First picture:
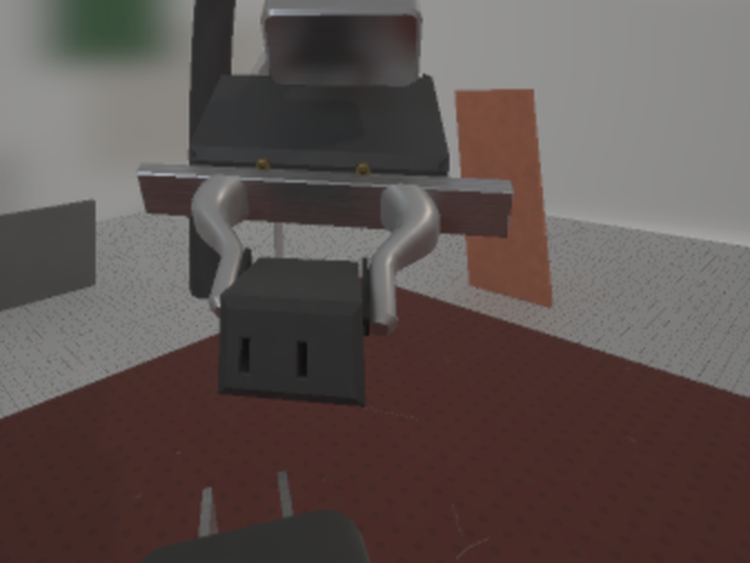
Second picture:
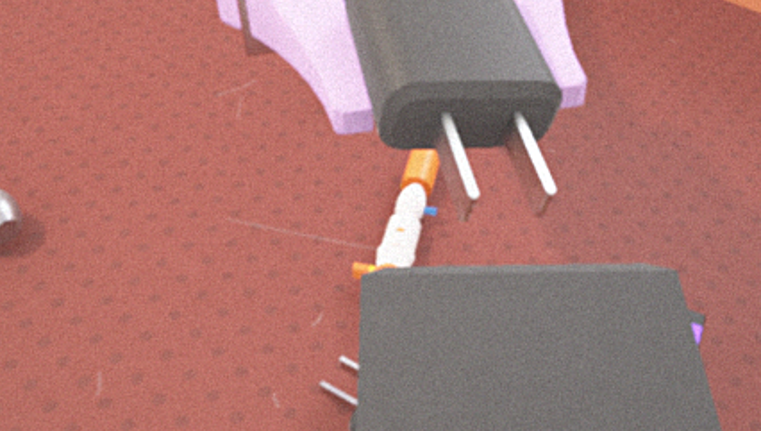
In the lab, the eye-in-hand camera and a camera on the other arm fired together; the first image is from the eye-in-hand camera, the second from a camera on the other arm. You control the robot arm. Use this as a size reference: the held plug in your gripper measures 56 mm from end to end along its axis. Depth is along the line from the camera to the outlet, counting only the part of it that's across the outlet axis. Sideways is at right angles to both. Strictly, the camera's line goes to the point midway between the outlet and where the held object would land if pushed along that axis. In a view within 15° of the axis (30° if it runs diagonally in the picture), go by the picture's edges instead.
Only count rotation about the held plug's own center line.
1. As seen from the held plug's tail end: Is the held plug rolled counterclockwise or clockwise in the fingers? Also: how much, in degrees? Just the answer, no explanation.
10° counterclockwise

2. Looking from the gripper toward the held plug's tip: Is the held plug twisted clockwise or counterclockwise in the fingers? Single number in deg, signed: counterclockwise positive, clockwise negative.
10

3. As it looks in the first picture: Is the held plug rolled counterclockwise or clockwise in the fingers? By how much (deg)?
10° counterclockwise
